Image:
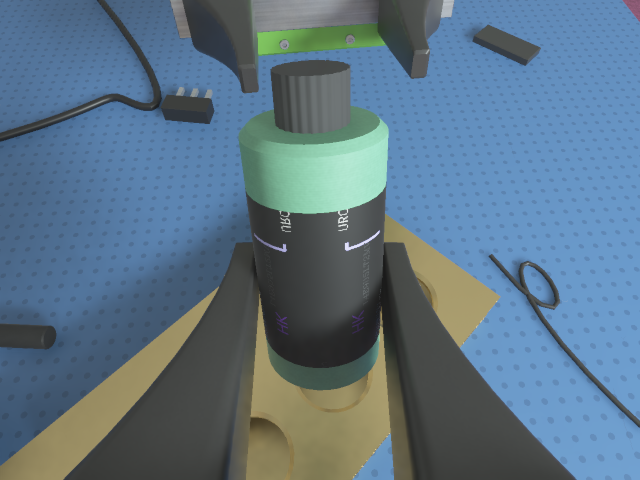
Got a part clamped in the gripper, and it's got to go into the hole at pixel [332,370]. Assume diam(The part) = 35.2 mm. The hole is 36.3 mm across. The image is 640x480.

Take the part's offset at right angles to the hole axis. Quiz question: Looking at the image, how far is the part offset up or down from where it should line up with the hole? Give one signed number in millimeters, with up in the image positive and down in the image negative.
-19 mm
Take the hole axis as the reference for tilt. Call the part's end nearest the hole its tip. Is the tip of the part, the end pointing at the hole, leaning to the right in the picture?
Yes
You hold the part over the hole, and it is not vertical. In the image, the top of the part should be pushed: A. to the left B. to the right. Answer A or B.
B
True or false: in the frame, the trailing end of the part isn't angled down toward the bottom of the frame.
True
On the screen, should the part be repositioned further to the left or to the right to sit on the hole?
It should be repositioned further to the right.
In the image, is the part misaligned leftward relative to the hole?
Yes
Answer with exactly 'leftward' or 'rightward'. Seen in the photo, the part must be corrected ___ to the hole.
rightward
